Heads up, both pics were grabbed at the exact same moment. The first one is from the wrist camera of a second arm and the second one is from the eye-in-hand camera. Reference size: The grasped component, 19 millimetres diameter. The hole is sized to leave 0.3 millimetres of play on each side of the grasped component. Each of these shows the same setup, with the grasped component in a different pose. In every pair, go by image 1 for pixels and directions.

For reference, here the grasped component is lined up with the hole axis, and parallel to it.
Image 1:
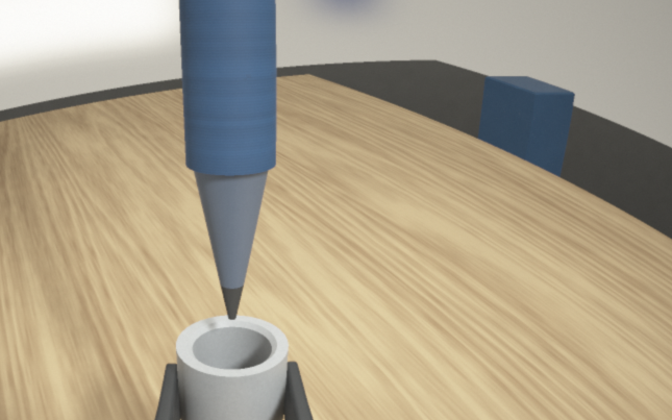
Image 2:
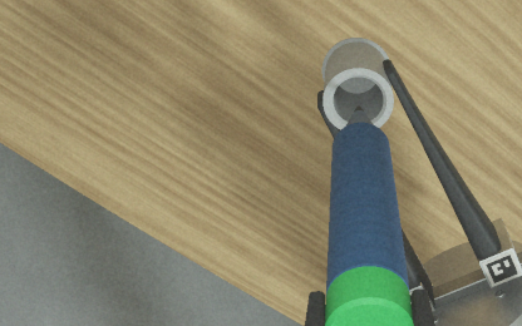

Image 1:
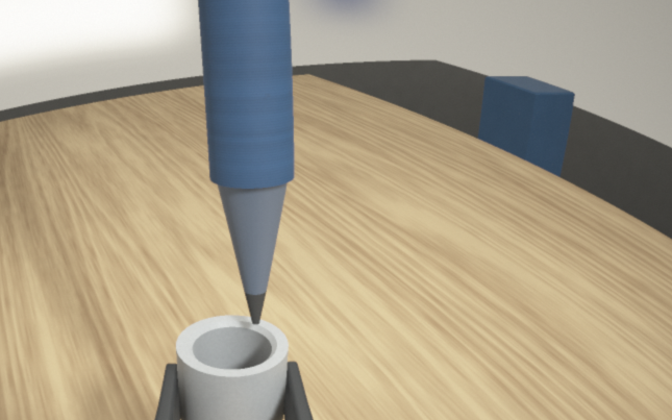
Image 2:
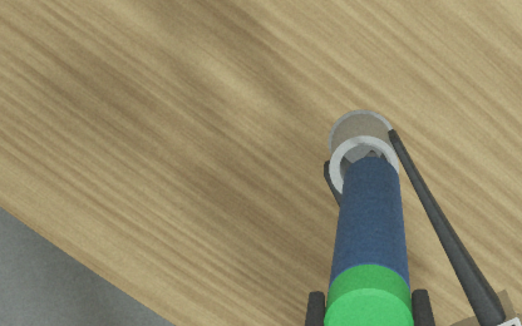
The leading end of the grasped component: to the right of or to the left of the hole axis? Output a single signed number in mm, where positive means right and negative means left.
5.8
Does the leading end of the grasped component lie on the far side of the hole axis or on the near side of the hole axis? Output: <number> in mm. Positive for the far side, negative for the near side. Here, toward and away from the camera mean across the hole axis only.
5.8
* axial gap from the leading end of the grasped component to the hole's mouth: 2.4 mm
